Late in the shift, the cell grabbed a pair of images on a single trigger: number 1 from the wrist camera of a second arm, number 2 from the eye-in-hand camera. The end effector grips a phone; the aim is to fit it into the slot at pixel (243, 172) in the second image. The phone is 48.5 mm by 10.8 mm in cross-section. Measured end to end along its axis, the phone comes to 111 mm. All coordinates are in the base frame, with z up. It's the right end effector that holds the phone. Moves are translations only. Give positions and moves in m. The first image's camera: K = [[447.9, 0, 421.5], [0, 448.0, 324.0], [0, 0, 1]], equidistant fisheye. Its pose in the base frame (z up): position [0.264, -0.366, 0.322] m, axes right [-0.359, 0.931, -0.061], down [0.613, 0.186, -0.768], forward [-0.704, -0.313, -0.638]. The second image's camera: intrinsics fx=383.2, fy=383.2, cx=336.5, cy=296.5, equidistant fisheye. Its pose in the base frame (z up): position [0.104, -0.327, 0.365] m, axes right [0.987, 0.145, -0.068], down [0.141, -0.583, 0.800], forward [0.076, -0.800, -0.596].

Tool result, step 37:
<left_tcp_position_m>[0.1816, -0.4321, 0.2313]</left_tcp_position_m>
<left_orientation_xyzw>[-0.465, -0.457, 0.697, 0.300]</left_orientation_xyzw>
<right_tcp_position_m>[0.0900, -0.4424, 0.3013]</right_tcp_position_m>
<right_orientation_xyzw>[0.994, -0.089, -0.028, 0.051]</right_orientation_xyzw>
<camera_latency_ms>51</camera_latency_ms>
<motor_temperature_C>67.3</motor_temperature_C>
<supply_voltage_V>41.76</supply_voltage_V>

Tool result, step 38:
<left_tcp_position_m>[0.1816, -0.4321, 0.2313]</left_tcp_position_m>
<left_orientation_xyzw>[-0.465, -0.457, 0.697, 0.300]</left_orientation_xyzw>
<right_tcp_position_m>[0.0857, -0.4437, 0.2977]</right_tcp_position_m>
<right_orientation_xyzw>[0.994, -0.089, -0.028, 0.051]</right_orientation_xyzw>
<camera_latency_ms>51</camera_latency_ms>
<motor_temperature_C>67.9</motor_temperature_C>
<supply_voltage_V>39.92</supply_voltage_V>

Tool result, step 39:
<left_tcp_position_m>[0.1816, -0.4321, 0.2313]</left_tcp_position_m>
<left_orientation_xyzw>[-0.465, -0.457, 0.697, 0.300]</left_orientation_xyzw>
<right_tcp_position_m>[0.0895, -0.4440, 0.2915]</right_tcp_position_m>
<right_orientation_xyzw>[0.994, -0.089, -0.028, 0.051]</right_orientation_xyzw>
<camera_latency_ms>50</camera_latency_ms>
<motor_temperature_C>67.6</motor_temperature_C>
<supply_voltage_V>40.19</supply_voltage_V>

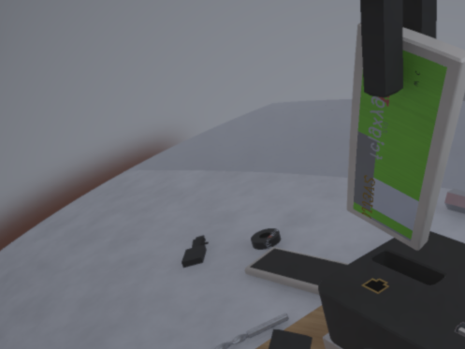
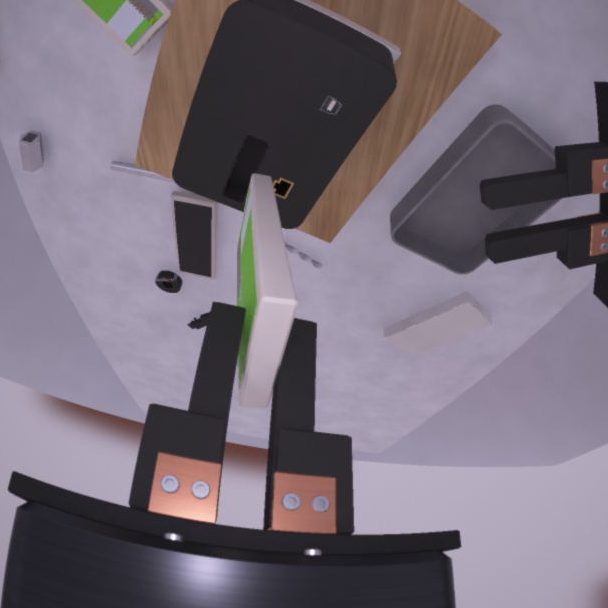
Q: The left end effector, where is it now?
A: [0.1816, -0.4321, 0.2313]

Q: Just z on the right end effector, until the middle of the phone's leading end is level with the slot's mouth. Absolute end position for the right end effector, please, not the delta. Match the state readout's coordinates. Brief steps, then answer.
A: Now at [0.0895, -0.4440, 0.2915]
Move by [0.0000, 0.0000, -0.0341]
x: 0.0895 + 0.0000 = 0.0895
y: -0.4440 + 0.0000 = -0.4440
z: 0.2915 - 0.0341 = 0.2574
=> [0.0895, -0.4440, 0.2574]

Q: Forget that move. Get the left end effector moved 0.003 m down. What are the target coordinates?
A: [0.1816, -0.4321, 0.2283]
